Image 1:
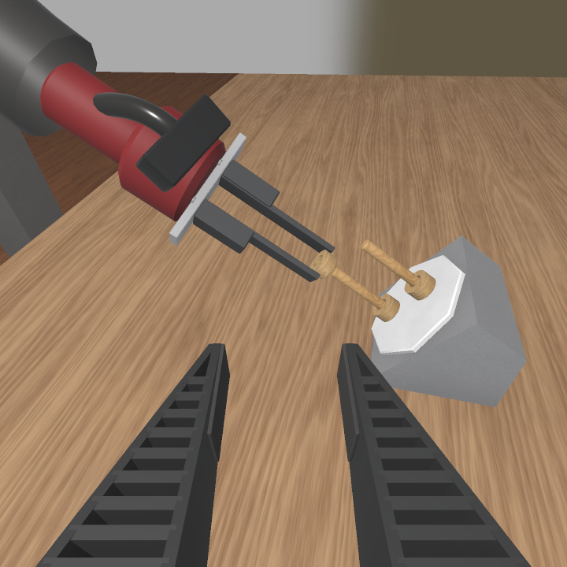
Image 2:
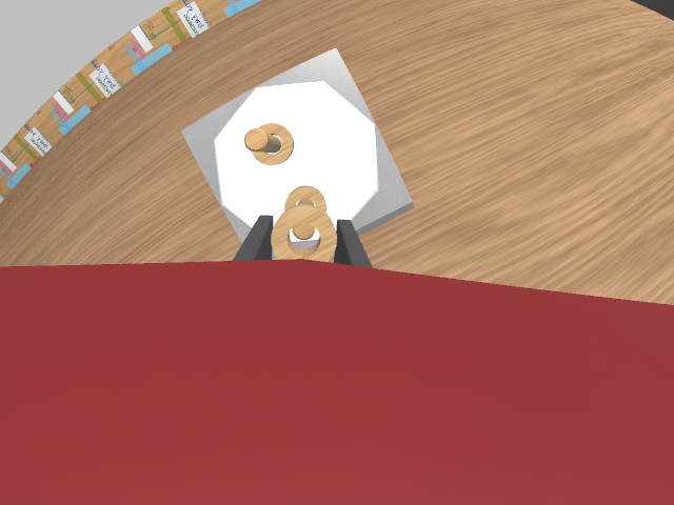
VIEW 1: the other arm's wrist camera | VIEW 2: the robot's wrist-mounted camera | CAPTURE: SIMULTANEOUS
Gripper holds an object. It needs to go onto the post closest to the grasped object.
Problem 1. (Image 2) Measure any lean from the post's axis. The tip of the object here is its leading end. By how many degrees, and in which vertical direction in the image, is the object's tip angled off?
3° down
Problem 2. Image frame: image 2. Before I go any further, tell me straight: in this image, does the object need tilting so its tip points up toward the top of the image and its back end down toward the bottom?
Yes
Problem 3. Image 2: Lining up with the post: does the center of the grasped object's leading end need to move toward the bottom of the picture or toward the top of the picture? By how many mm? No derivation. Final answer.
0.8 mm up
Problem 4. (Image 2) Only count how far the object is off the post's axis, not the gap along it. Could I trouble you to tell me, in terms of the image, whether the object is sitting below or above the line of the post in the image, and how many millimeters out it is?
Below, 0.8 mm
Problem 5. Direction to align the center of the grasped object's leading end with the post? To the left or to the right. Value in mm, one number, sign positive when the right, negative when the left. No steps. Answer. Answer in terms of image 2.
-0.4
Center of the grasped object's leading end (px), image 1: (328, 268)
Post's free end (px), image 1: (333, 270)
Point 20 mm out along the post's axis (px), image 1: (312, 256)
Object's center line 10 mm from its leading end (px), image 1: (318, 261)
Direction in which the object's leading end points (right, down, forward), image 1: [0.79, 0.55, 0.27]
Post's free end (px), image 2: (303, 229)
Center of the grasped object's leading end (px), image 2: (304, 234)
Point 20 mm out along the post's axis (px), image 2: (302, 243)
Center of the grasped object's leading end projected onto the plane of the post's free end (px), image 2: (304, 231)
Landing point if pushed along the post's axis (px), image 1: (332, 271)
